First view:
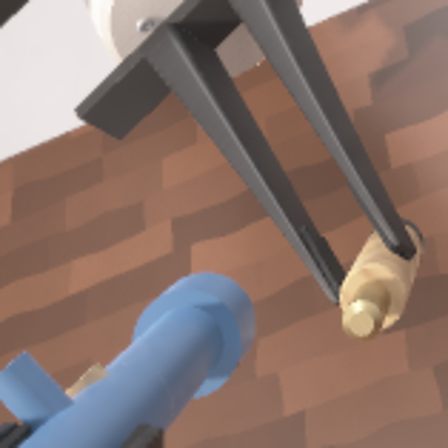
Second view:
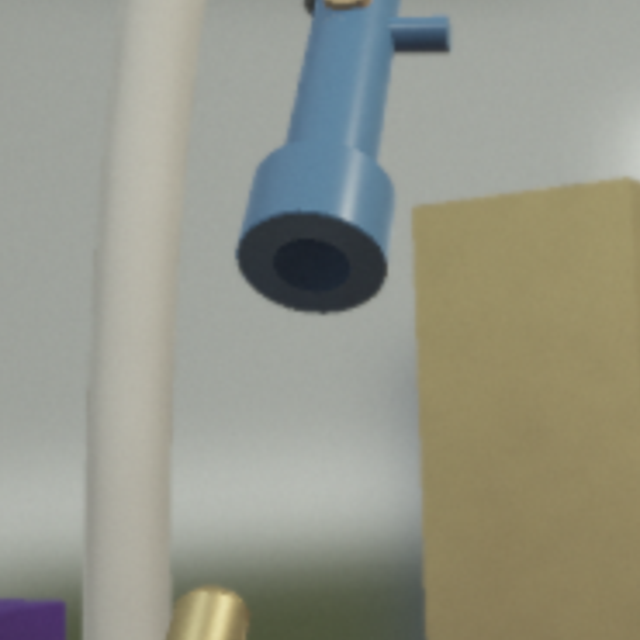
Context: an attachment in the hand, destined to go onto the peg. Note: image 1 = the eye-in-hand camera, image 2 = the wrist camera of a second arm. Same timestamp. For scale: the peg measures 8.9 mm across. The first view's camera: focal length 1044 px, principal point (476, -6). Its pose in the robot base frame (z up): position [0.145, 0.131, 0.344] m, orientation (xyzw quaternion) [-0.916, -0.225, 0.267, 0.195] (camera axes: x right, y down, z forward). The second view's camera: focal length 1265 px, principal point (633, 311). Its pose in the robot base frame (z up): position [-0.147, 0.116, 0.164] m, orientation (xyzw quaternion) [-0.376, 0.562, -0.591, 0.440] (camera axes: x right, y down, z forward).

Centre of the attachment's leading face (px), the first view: (205, 323)
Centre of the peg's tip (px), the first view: (361, 323)
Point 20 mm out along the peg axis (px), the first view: (347, 354)
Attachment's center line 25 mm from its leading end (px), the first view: (166, 365)
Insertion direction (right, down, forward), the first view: [0.02, 0.02, 1.00]
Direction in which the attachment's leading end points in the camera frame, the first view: [-0.01, 0.04, 1.00]
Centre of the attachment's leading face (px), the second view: (312, 265)
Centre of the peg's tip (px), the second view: (216, 597)
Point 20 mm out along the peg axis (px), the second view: (249, 462)
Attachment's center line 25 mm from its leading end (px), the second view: (335, 136)
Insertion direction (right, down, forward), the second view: [0.00, 0.74, -0.67]
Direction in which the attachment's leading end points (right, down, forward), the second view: [0.04, 0.74, -0.67]
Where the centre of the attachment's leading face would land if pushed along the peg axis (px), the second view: (260, 485)
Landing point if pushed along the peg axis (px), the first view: (248, 277)
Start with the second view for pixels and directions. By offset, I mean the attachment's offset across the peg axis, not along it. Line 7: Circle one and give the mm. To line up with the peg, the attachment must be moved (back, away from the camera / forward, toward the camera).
Back, away from the camera, 26.2 mm
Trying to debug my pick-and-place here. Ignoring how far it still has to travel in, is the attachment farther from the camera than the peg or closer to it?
Closer
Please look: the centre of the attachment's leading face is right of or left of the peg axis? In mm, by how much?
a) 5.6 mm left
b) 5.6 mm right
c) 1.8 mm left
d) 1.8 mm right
d
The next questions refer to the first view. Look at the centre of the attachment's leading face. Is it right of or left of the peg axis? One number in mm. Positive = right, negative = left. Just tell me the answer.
-24.4
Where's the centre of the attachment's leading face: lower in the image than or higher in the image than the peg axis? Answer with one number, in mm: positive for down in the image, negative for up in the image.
-9.8
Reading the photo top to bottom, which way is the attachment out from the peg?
Toward the top
